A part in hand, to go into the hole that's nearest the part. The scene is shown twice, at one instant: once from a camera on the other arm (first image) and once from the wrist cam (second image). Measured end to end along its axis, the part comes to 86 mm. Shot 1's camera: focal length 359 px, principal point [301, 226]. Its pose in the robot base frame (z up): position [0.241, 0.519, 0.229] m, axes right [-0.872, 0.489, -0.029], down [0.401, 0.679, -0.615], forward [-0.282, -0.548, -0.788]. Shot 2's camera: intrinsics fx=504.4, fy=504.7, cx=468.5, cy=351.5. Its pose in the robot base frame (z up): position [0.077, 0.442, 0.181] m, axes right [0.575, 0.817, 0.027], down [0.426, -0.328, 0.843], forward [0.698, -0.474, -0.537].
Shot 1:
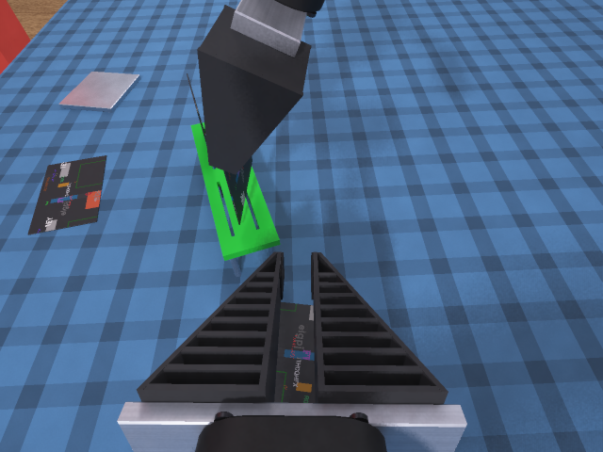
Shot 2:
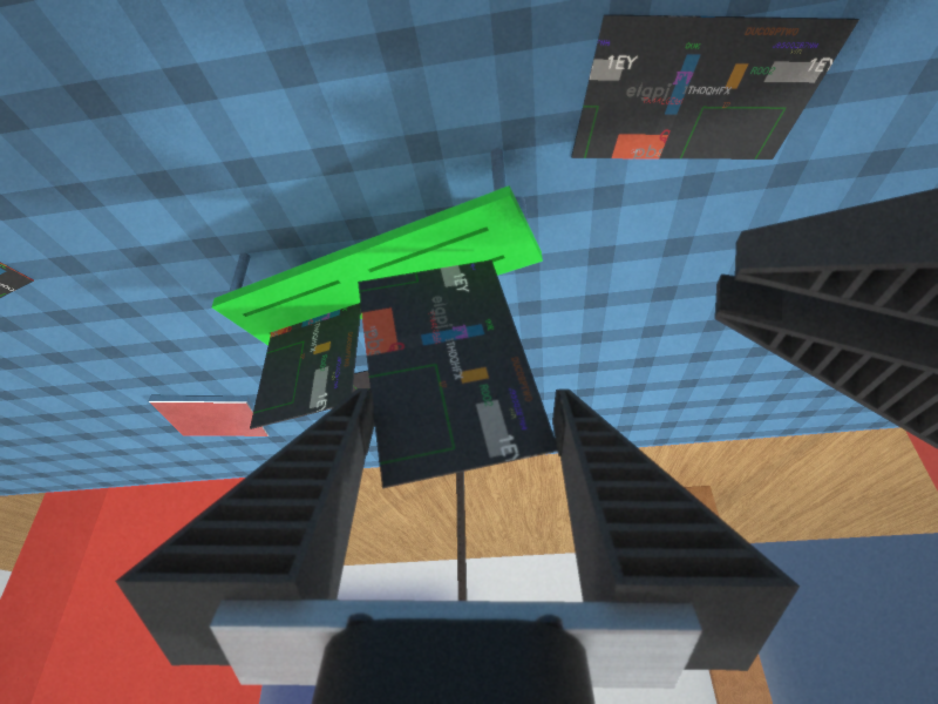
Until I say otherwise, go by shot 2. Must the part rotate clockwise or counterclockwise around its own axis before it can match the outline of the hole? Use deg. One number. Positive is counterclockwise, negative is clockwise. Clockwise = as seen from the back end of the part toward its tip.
+24

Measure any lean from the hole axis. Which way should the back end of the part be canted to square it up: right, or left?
It should be canted left.

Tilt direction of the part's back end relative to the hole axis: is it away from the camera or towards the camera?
Towards

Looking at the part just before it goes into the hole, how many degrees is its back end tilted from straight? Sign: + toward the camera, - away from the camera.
+5°

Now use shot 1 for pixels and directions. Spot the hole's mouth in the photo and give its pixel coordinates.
[248, 201]

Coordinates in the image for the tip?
[246, 191]

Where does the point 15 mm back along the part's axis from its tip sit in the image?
[243, 179]

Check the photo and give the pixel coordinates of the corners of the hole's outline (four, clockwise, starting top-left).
[238, 176], [241, 175], [259, 228], [256, 229]

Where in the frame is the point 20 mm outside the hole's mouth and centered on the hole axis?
[244, 181]

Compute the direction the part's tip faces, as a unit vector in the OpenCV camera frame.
[-0.03, 0.45, 0.89]

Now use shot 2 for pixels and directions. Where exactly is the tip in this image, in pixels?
[425, 270]

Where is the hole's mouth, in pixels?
[425, 250]

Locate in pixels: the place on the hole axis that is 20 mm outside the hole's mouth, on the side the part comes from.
[424, 288]

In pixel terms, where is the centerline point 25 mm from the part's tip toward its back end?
[436, 317]

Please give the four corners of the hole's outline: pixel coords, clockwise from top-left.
[367, 269], [486, 226], [489, 230], [370, 272]

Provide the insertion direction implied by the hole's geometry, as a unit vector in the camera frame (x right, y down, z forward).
[-0.03, -0.84, 0.54]

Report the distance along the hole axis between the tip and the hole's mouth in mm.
10.6 mm

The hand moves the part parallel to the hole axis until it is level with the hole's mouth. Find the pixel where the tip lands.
[426, 251]

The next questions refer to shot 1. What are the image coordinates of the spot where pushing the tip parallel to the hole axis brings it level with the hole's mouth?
[248, 201]
